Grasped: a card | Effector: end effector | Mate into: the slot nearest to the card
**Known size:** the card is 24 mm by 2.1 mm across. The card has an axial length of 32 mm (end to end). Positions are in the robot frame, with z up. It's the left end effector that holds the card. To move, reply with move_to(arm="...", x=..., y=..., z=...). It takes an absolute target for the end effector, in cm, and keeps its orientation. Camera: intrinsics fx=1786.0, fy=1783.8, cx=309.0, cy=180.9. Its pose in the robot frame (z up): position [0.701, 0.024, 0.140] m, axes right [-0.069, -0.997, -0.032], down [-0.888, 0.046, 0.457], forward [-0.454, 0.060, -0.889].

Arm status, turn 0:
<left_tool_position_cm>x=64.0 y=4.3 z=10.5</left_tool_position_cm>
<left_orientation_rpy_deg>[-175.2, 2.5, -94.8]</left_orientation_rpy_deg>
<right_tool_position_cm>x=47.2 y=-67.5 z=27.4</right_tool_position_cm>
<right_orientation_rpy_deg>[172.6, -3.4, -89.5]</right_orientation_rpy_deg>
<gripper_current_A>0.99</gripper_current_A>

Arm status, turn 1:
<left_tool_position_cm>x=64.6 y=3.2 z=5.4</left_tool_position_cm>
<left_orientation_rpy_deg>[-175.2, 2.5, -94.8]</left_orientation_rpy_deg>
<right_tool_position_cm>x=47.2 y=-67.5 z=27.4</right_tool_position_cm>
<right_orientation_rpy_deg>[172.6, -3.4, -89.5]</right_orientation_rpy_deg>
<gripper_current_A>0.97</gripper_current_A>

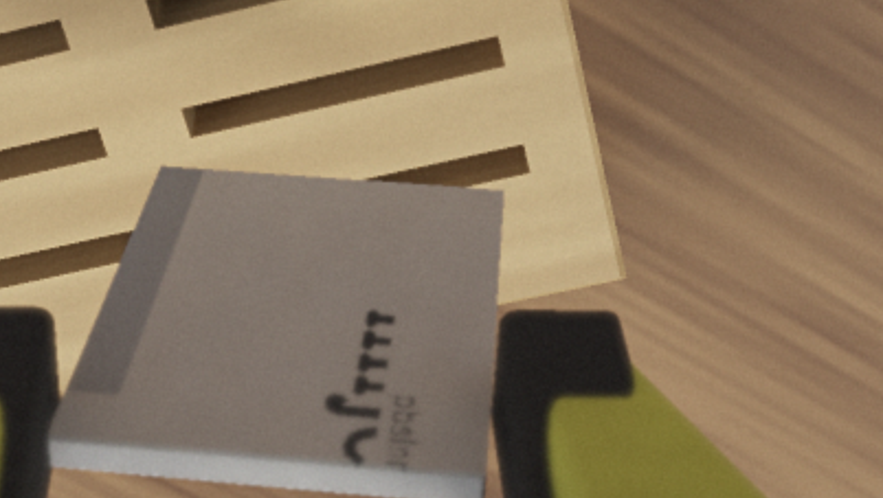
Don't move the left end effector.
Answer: move_to(arm="left", x=64.6, y=3.2, z=5.4)

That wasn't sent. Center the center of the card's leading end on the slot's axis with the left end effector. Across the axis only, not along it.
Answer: move_to(arm="left", x=64.8, y=3.1, z=5.4)
